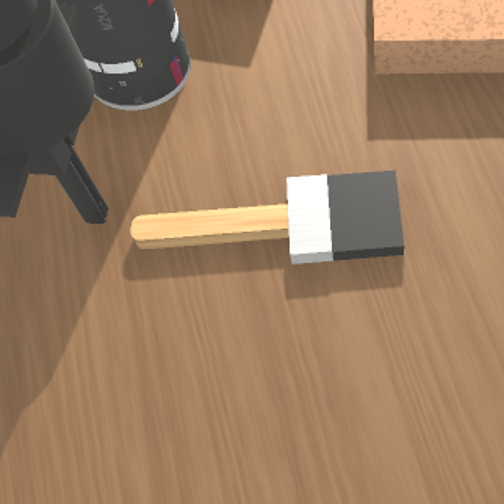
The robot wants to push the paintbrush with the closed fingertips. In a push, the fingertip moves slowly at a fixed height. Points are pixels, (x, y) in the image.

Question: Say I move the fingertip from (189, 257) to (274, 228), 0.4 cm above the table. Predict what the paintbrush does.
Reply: It slides, and turns clockwise by about 10° (seen from above).
